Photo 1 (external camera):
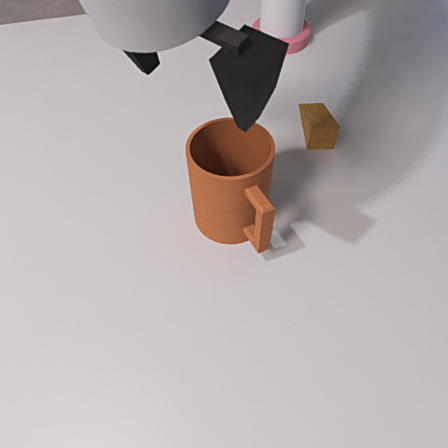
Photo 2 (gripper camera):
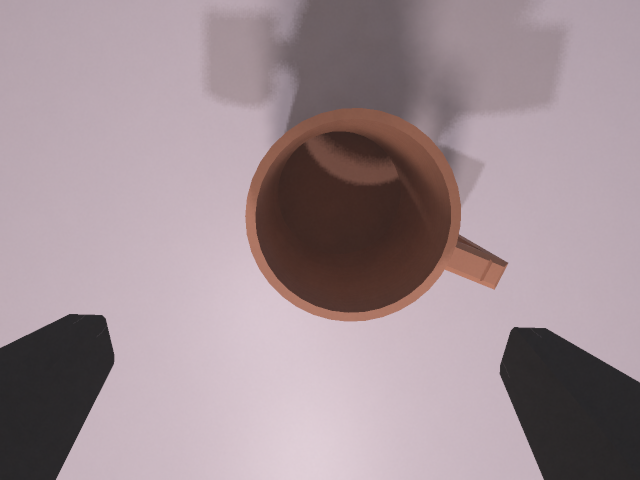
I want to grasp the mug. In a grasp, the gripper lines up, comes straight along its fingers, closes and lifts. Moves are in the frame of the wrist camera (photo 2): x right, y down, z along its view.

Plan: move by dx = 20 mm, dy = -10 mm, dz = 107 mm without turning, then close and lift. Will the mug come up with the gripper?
No
